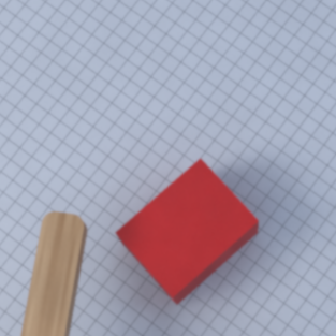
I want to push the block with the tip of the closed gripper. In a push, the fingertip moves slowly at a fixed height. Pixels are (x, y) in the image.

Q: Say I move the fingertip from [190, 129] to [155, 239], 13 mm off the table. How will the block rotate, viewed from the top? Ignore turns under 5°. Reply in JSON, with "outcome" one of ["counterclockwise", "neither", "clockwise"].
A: {"outcome": "counterclockwise"}
